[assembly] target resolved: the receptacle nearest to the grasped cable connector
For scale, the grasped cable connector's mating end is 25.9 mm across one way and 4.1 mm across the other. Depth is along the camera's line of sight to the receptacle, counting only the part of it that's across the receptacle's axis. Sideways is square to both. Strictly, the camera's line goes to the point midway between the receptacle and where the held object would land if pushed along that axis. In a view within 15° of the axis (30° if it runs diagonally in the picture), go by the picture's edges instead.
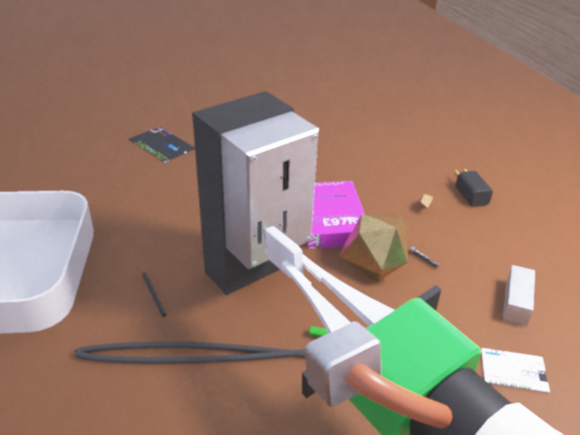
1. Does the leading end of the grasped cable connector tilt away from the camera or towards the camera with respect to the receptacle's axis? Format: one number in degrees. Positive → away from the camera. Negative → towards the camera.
2
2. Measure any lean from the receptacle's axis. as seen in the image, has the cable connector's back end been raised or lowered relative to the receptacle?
it's been raised.
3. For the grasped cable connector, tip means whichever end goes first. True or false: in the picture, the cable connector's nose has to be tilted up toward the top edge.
True
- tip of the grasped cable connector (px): (265, 238)
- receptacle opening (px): (259, 233)
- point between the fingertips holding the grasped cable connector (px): (291, 259)
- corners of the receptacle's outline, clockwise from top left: (257, 222), (261, 220), (261, 244), (257, 246)
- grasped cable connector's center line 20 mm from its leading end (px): (279, 250)
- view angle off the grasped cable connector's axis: 49°
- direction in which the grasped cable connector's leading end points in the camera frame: [-0.60, -0.45, 0.66]
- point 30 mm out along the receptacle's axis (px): (280, 251)
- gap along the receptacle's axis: 9 mm
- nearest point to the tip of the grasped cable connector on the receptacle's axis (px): (265, 239)
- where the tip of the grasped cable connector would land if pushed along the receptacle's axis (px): (259, 233)
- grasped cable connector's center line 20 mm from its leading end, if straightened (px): (279, 251)
